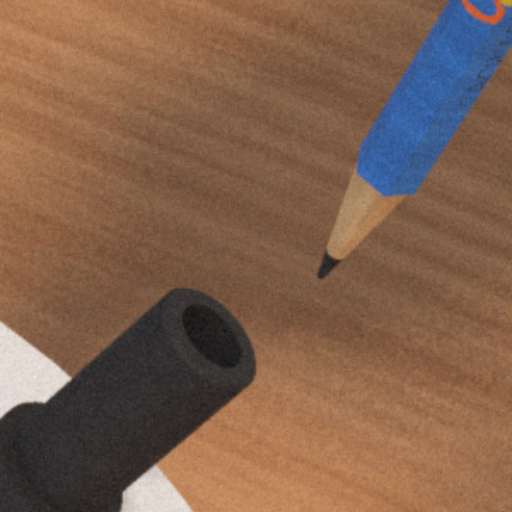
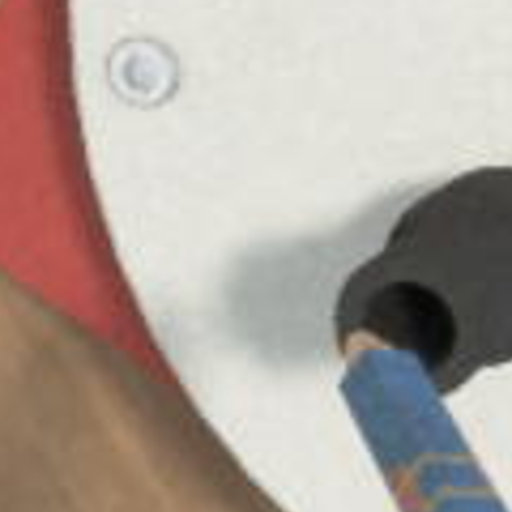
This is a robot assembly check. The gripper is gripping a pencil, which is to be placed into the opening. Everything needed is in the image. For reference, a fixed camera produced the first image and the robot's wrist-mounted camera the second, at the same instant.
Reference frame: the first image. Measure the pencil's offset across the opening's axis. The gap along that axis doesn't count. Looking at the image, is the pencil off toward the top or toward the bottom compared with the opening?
It's off toward the bottom of the image.

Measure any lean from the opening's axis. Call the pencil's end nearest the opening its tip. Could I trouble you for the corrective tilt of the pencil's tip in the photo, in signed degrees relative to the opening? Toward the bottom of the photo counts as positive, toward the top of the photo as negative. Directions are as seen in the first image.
-12°

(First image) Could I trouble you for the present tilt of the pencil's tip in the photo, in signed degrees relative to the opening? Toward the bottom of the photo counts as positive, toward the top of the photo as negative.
+12°

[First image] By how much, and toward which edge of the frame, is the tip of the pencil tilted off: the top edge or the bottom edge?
12° toward the bottom edge

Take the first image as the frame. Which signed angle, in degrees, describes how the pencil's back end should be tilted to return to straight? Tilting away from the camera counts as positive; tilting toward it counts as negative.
+19°

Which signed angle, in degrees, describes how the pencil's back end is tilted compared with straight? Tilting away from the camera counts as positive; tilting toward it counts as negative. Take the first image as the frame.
-19°

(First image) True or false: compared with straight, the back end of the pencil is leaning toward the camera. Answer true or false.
true
